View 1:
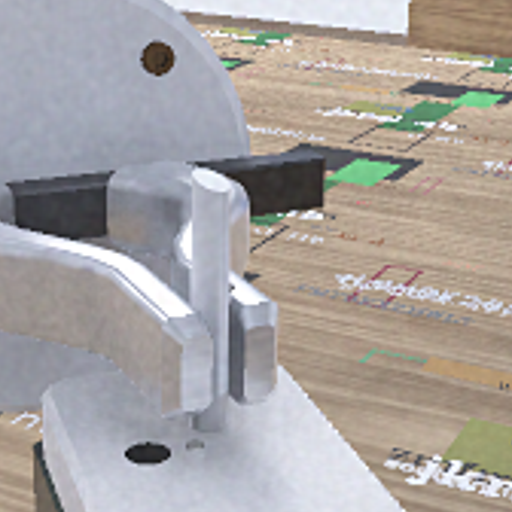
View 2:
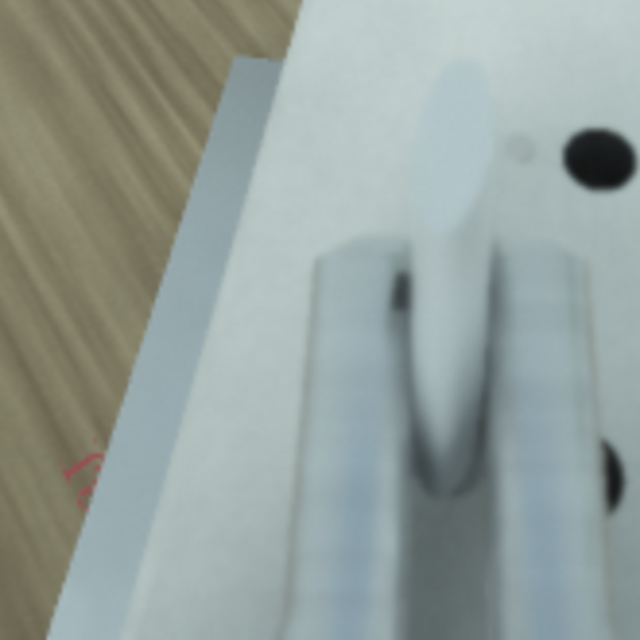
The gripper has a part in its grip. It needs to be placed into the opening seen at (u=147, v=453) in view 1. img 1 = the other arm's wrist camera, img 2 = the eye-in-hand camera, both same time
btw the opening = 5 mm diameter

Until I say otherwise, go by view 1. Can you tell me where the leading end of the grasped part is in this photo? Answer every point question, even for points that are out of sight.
x=208, y=424

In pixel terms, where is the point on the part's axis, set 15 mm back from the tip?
x=209, y=298

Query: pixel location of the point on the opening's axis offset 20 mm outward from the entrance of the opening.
x=147, y=282

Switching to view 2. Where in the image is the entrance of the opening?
x=579, y=476

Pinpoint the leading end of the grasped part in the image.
x=449, y=456

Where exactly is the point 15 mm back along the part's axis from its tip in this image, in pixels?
x=451, y=309

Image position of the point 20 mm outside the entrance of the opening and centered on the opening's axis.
x=606, y=279

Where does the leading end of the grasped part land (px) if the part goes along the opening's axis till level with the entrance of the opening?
x=448, y=474

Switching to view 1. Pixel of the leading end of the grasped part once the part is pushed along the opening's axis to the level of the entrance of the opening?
x=207, y=440

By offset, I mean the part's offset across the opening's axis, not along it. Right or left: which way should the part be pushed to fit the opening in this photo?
It should be pushed to the left.

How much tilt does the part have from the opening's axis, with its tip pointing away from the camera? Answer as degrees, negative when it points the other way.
0

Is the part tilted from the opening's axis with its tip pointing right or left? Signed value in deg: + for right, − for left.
0

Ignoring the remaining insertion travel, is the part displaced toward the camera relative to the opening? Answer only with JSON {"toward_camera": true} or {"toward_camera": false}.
{"toward_camera": false}

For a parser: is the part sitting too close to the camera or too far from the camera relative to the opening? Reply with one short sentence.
It is too far from the camera.
